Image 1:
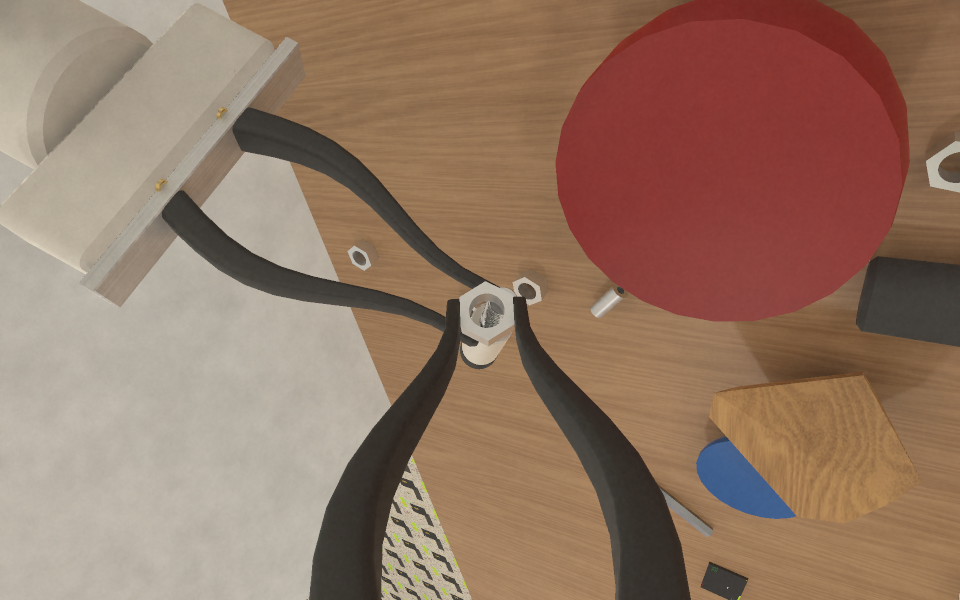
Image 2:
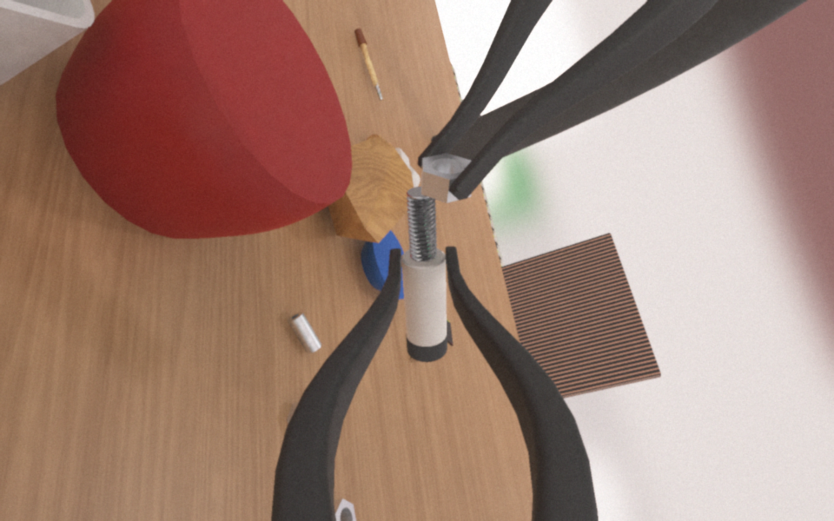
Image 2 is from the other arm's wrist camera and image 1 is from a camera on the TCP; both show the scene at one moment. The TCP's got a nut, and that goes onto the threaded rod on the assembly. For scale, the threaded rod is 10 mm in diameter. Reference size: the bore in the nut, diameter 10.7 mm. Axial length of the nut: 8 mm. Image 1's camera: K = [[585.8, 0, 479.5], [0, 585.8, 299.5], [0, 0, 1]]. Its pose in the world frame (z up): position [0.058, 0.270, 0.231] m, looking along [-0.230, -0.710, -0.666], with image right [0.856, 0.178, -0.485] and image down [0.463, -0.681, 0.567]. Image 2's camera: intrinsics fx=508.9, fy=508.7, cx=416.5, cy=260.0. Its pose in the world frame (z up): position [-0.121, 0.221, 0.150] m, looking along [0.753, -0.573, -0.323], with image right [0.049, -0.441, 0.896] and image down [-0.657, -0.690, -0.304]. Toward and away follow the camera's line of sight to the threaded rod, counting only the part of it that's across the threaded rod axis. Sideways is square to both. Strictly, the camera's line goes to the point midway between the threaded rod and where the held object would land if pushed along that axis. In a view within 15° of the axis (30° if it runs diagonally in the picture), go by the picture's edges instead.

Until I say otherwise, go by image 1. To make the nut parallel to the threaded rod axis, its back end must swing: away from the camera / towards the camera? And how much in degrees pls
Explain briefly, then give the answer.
Leading end at [487, 317]
10 mm back along its center line: [486, 309]
If it were straight, that would be at [491, 308]
The difference has a component of 2.9 px towards the camera
At about 3.18 px/mm, that's 2.9 / 3.18 = 0.9 mm
Its back end leans asin(0.9 / 10) = 5° that way, so its leading end points away from the camera
=> away, 5°
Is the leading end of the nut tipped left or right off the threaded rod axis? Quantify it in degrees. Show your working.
Leading end at [487, 317]
10 mm back along its center line: [486, 309]
If it were straight, that would be at [491, 308]
The difference has a component of 3.8 px left
At about 3.37 px/mm, that's 3.8 / 3.37 = 1.1 mm
Its back end leans asin(1.1 / 10) = 6° that way, so its leading end points right
=> right, 6°
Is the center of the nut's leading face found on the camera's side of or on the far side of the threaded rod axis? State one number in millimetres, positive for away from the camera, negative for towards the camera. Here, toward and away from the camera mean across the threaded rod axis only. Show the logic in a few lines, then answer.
Image 1: leading end at [487, 317], threaded rod at [503, 300]
Image 2: leading end at [445, 189], threaded rod at [420, 191]
Let g be the gap along the axis, d the offset away from image 1's camera, and s the offset to the right in image 1
s ≈ -2.4 mm
In image 1 it looks -7.0 mm out along the axis: 0.35 g + 0.94 d + 0.02 s = -7.0
In image 2 it looks 0.5 mm out along the axis: 0.92 g - 0.02 d + 0.4 s = 0.5
Solving: g = 1.4 mm, d = -7.9 mm
=> -7.9
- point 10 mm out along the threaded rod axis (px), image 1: [508, 290]
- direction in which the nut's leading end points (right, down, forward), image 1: [0.02, 0.28, 0.96]
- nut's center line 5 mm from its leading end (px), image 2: [446, 175]
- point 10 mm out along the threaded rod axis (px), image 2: [419, 163]
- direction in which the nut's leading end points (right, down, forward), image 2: [-0.06, 0.80, 0.60]
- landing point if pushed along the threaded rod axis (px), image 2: [445, 193]
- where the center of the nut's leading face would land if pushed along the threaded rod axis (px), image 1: [486, 318]
